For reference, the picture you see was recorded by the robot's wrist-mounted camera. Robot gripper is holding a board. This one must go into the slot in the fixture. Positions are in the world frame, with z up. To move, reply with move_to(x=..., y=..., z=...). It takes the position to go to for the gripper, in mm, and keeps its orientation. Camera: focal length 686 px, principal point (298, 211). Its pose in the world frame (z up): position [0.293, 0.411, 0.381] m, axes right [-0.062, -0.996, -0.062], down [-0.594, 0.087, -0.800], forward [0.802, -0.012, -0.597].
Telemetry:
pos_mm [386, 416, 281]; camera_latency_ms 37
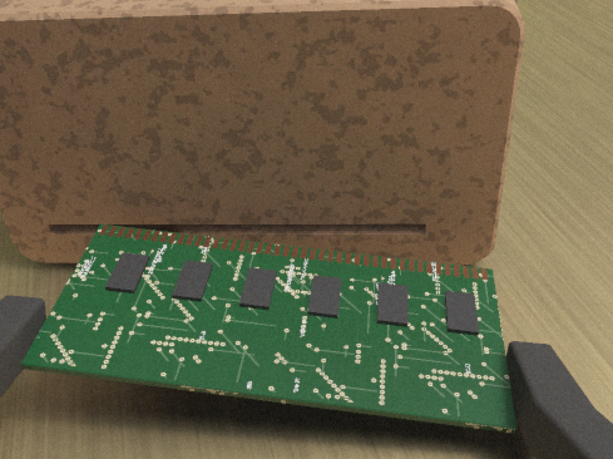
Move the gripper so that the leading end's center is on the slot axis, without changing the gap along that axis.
move_to(x=388, y=431, z=281)
